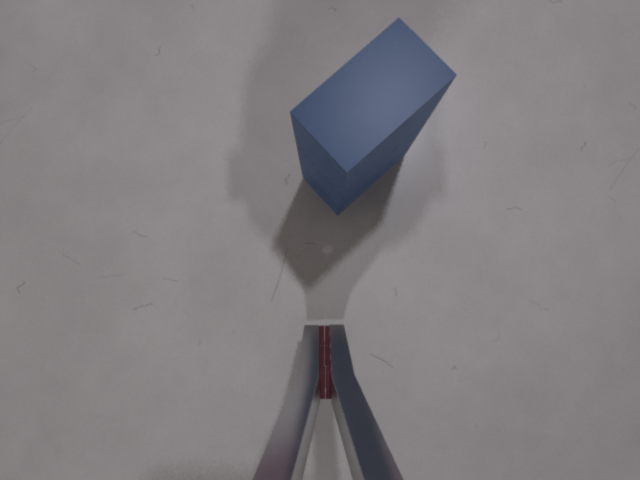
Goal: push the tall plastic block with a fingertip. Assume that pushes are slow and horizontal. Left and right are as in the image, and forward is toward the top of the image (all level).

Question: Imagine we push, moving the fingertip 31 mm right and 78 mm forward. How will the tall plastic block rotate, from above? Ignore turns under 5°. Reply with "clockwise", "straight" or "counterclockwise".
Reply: counterclockwise

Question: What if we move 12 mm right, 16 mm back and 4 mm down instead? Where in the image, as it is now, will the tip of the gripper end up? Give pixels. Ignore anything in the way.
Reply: (353, 376)

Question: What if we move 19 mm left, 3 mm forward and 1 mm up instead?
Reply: (277, 329)
